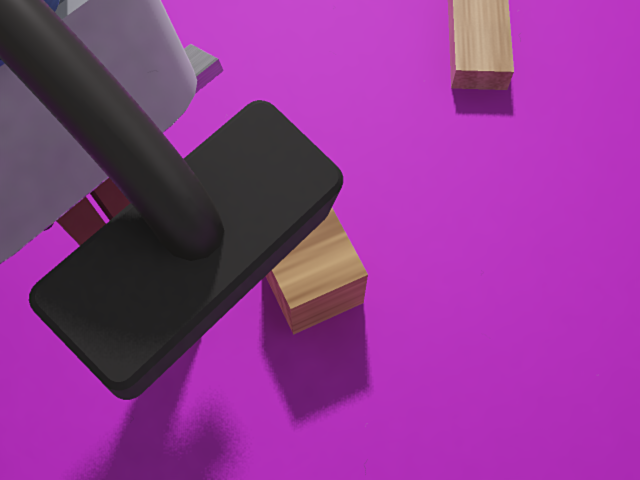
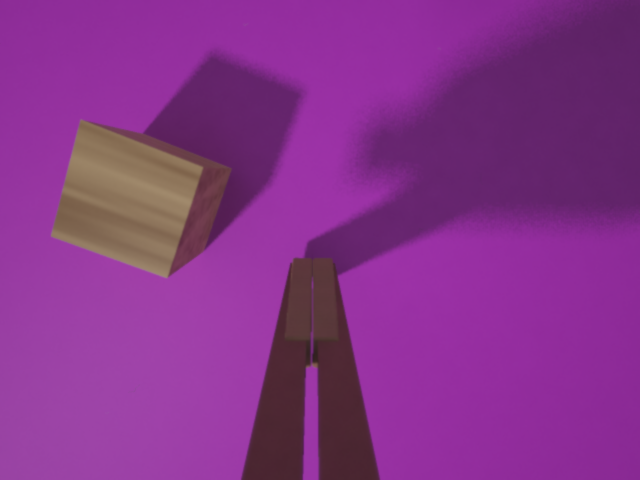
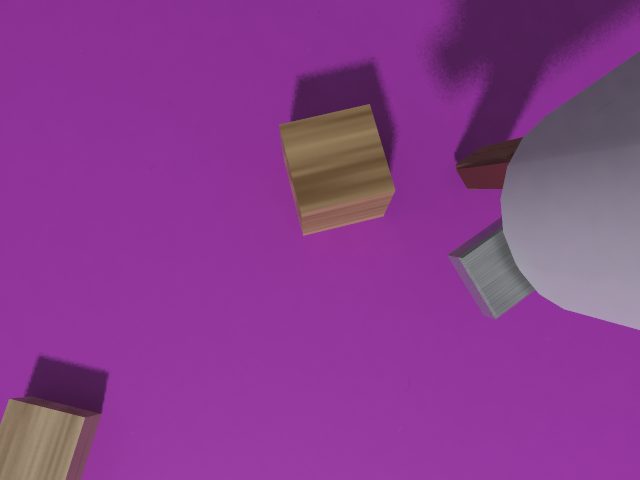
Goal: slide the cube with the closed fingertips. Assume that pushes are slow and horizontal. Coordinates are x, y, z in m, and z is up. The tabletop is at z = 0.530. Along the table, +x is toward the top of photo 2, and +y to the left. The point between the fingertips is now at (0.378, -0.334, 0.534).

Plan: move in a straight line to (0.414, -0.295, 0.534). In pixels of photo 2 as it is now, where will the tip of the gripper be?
(194, 169)

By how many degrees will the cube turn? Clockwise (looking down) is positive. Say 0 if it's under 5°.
-20
